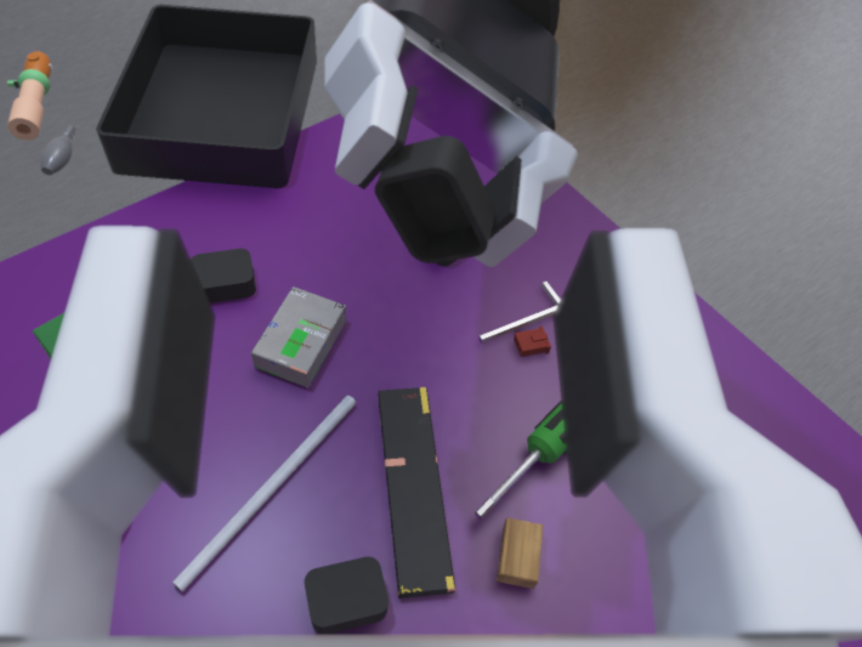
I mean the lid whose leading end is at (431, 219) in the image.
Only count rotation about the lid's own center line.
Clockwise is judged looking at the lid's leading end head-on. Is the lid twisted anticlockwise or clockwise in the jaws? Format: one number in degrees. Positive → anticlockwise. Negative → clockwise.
-30

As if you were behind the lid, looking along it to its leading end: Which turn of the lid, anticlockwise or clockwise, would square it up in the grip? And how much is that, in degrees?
Clockwise, 30°

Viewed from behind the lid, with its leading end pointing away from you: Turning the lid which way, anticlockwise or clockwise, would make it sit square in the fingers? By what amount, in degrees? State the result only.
Clockwise, 30°

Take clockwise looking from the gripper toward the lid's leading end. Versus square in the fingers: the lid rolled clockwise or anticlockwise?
Anticlockwise
